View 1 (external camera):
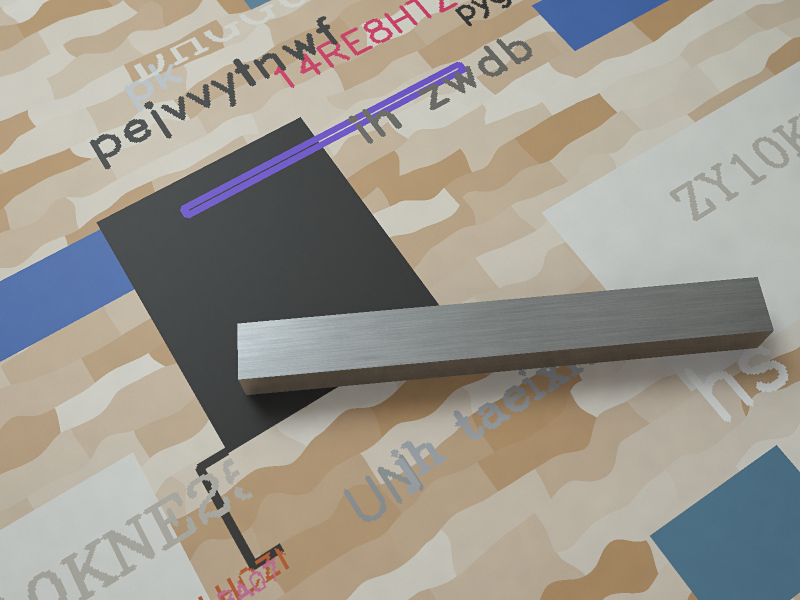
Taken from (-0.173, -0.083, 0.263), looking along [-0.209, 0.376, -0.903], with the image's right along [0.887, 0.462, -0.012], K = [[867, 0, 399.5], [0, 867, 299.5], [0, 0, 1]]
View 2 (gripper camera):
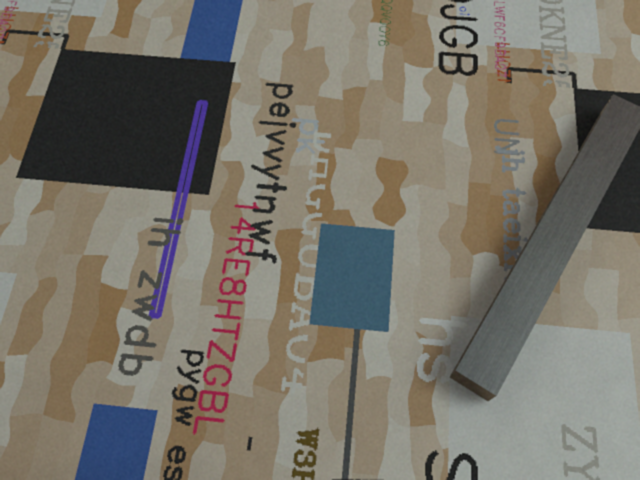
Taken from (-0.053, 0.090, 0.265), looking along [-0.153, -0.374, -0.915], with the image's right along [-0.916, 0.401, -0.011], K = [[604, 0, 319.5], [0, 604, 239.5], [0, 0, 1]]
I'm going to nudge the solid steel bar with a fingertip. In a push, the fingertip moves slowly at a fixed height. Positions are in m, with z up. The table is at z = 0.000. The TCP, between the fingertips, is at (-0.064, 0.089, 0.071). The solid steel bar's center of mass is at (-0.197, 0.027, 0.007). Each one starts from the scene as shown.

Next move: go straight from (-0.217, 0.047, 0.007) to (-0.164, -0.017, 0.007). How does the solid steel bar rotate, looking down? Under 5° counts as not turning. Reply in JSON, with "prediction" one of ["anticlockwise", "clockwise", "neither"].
{"prediction": "anticlockwise"}

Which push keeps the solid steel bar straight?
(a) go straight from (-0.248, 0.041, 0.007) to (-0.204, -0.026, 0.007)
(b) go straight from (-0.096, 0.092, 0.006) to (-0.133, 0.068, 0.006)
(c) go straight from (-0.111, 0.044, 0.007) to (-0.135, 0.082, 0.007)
(b)

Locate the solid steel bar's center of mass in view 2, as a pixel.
(555, 235)
